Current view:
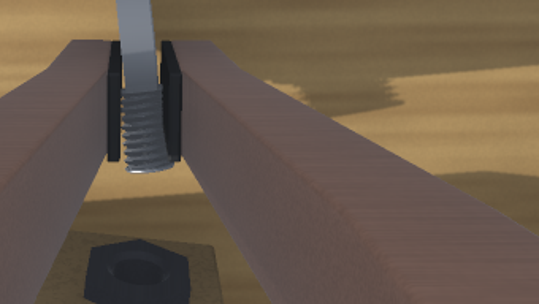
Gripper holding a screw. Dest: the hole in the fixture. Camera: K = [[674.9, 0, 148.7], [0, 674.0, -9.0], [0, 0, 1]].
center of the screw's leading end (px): [150, 168]
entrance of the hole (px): [138, 267]
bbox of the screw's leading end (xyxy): [125, 163, 174, 173]
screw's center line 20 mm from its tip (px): [139, 65]
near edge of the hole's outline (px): [137, 281]
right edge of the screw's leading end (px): [174, 165]
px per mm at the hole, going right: 5.1
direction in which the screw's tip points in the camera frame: [0.11, 0.99, -0.08]
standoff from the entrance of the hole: 20.4 mm
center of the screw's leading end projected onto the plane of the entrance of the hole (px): [139, 267]
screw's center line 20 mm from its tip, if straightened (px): [161, 67]
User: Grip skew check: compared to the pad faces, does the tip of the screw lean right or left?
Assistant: right
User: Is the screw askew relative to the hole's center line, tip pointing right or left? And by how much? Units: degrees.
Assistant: 13° right
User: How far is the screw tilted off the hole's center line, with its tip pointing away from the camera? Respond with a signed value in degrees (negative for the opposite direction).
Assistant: -11
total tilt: 17°
